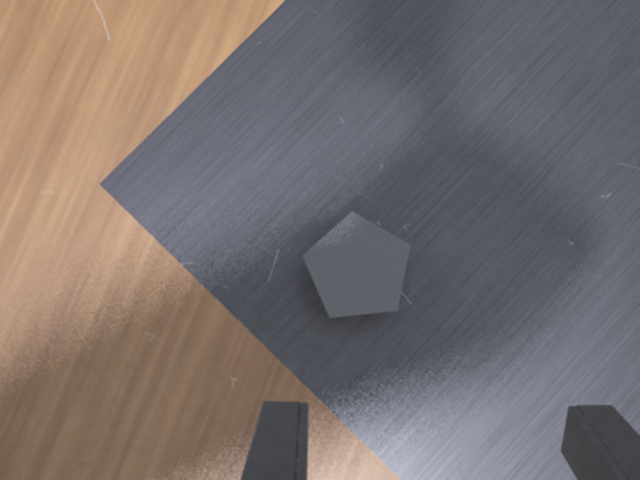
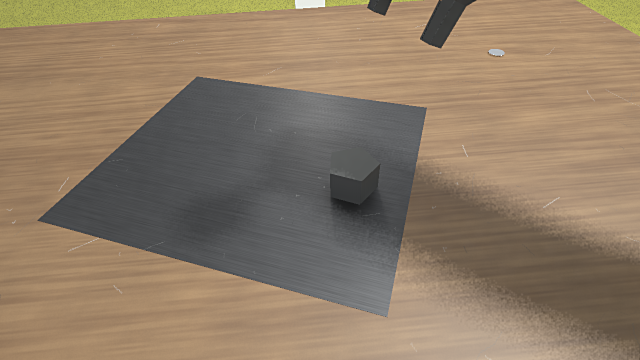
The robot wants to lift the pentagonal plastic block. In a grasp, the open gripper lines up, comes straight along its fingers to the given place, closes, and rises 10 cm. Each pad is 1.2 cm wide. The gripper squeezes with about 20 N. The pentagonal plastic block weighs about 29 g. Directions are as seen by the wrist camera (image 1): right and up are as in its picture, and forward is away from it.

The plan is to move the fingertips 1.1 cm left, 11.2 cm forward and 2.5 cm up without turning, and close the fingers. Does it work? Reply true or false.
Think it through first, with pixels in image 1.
Open fingertips: (286, 274) and (419, 276)
Their height above the table: 1.8 cm
Way in: clear.
The fingers overlap it by 1.3 cm from their tips.
Width at the pads: 3.9 cm
Once gripped, the pads press on it about 20° from head-on.
Weight: about 29 g
Center of mass: (356, 269)
The pads can hold that.
Answer: true

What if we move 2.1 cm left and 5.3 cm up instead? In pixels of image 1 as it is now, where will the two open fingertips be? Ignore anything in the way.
(208, 176) and (463, 179)

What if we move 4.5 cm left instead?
(97, 424) and (352, 428)

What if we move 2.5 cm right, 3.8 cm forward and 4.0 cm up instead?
(402, 236) and (597, 238)

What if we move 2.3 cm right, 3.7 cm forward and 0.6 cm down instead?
(392, 402) and (588, 404)
